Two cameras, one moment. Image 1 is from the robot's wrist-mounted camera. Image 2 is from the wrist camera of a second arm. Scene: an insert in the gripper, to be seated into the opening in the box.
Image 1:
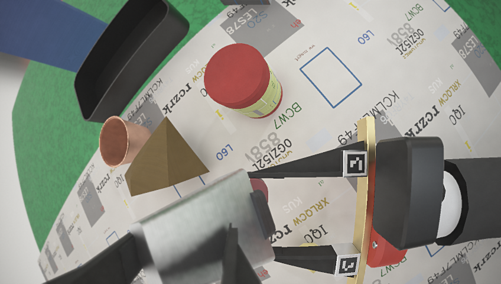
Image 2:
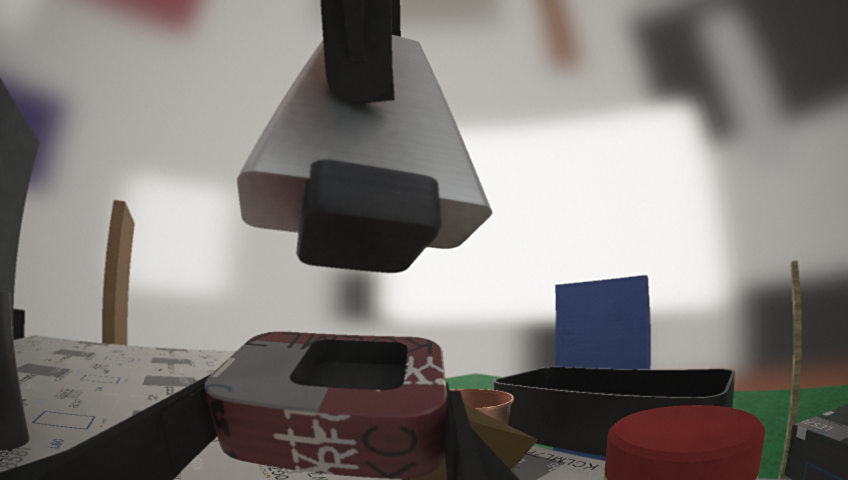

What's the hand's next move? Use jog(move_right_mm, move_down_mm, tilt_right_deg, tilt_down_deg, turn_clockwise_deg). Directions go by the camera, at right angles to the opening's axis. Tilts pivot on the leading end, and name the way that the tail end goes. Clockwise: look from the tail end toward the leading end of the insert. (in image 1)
jog(-10.2, 4.9, 34, -3, 21)

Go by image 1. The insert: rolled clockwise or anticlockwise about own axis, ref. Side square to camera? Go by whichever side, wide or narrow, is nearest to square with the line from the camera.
Clockwise

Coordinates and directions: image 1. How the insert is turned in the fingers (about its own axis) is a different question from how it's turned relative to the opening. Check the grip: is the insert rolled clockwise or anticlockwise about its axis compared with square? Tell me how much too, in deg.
Anticlockwise, 22°
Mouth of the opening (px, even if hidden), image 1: (234, 211)
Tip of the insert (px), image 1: (251, 215)
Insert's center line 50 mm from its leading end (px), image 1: (172, 250)
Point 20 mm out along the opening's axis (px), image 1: (232, 220)
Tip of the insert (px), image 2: (362, 247)
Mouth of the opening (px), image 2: (352, 361)
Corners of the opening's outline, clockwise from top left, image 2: (315, 338), (408, 342), (403, 390), (284, 383)
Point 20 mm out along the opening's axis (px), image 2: (348, 276)
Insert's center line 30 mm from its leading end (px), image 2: (367, 125)
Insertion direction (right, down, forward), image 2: [-0.01, 0.99, 0.14]
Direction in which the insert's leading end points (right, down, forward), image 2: [0.04, 0.90, -0.44]
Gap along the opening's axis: 2.80 cm
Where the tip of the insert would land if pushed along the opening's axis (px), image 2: (367, 384)
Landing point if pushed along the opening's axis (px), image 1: (251, 203)

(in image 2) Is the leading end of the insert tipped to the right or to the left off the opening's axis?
Left
